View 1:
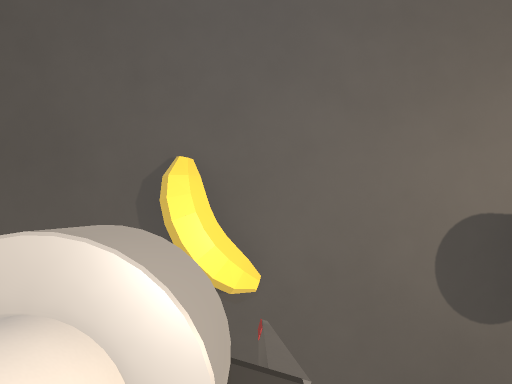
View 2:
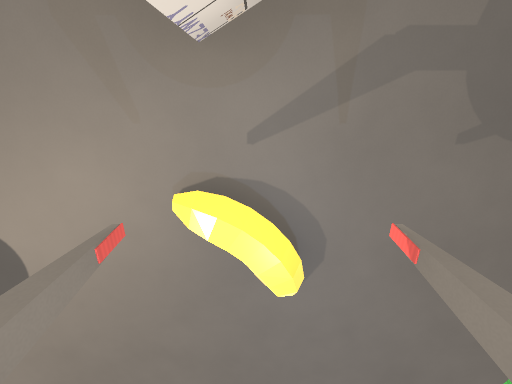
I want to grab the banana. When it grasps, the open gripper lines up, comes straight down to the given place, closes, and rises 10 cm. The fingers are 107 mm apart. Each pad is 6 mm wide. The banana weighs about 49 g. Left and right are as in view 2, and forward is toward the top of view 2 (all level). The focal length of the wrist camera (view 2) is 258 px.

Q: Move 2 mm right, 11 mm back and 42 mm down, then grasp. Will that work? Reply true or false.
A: false

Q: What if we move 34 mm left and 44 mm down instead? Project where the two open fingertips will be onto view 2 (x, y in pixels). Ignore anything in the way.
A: (101, 189) and (292, 189)

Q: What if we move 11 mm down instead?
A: (136, 216) and (378, 216)

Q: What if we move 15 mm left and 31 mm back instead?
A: (103, 289) and (342, 289)

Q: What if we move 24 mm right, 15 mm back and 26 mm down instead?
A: (200, 229) and (407, 229)
